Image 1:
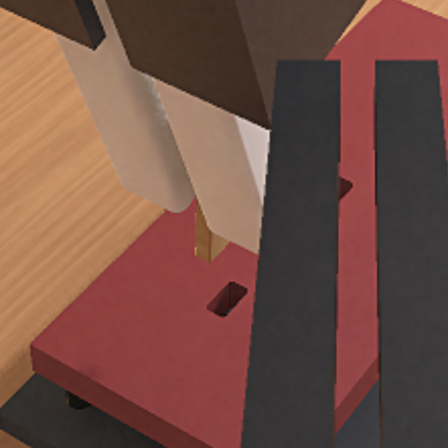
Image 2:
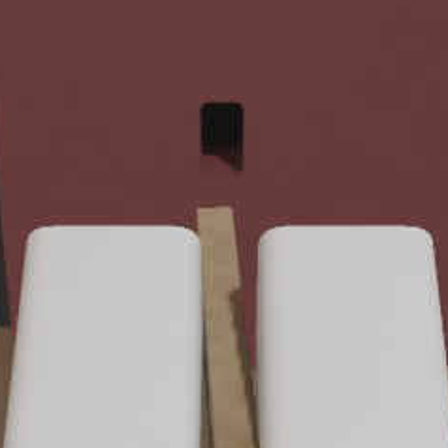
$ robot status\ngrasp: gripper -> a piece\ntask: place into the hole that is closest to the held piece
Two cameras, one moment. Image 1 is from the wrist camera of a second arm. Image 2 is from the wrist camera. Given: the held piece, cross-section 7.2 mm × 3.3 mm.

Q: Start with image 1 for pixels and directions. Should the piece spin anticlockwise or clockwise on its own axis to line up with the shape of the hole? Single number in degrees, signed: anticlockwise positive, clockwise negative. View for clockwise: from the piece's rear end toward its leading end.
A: 0.0

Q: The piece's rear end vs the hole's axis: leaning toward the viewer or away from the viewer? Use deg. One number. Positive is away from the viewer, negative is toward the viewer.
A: -1.8

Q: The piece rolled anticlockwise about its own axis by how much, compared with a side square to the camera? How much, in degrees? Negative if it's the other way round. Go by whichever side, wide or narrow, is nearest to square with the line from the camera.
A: -34.0

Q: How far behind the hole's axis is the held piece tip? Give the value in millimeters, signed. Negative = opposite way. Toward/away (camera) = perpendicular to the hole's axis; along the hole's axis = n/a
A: -1.9

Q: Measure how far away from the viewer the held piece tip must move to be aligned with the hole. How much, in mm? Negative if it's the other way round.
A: 1.9

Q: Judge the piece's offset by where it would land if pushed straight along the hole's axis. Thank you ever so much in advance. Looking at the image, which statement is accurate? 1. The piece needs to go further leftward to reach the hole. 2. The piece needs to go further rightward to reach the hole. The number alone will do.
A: 2
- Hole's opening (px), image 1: (227, 299)
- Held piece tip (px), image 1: (214, 246)
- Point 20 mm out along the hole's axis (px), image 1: (226, 221)
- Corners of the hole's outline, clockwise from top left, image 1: (230, 280), (250, 289), (223, 318), (204, 308)
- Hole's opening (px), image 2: (221, 140)
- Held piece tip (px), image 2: (214, 242)
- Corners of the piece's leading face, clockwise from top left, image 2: (195, 208), (232, 207), (232, 275), (196, 276)
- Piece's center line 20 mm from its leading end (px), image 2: (225, 360)
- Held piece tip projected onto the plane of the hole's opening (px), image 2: (215, 165)
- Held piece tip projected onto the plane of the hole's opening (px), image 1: (215, 307)

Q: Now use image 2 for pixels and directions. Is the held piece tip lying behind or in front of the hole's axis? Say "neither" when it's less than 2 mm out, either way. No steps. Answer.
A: Behind
